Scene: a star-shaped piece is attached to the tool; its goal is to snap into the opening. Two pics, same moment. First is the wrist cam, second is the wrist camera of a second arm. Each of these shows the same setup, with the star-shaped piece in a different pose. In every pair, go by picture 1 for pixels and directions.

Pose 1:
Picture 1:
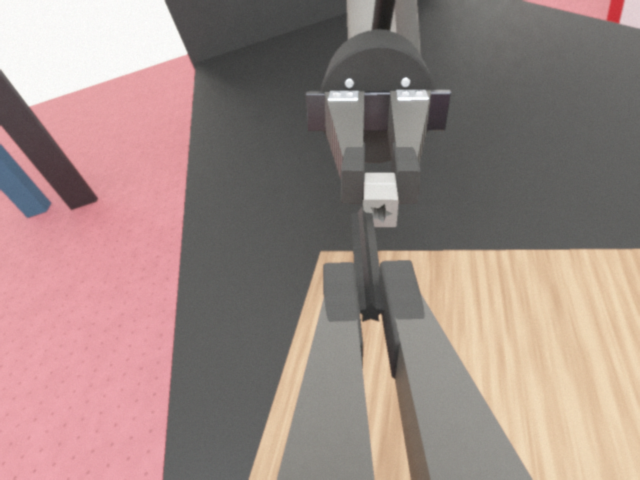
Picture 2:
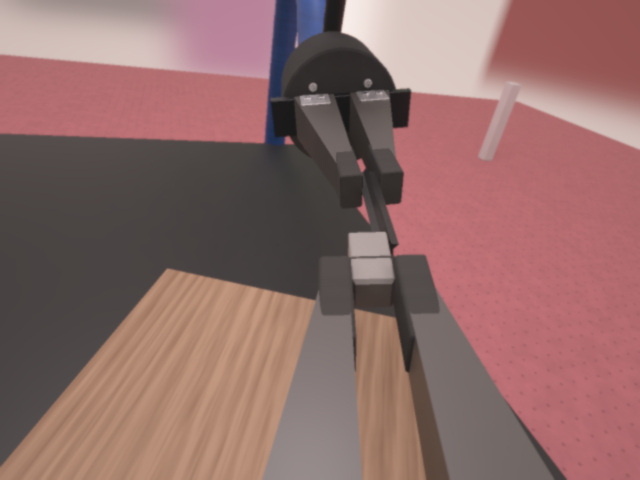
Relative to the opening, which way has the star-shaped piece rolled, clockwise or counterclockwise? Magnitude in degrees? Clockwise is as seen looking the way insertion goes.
counterclockwise, 19.0 degrees

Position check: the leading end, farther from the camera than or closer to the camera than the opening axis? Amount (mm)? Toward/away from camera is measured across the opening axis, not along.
farther, 1 mm

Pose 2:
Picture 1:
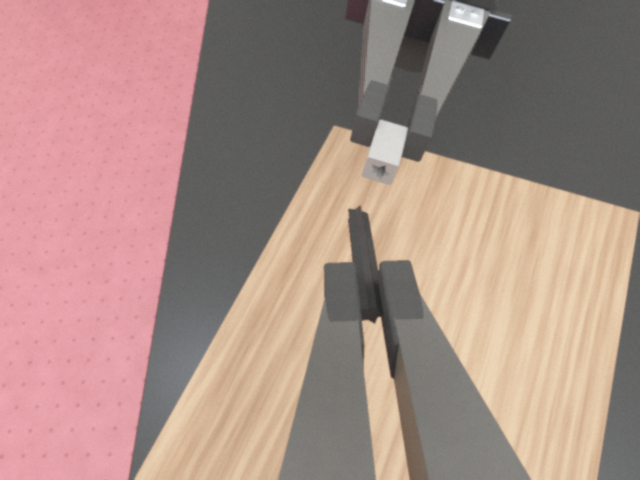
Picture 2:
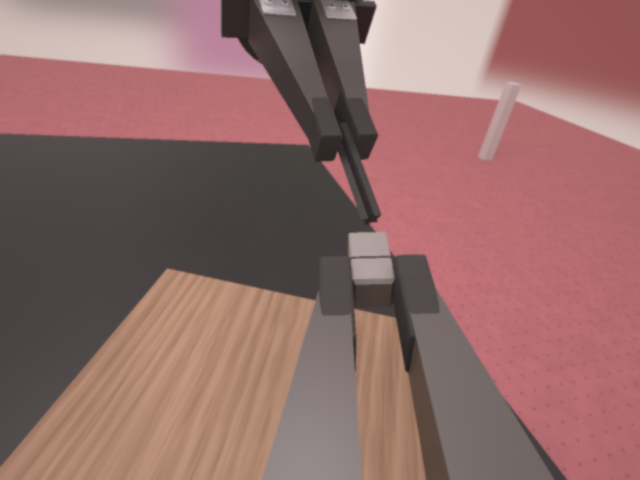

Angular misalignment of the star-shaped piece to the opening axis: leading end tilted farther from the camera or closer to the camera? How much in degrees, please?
farther, 22.2 degrees

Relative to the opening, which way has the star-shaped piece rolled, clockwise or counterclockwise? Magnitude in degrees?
counterclockwise, 11.8 degrees

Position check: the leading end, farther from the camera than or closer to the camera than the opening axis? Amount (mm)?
farther, 4 mm
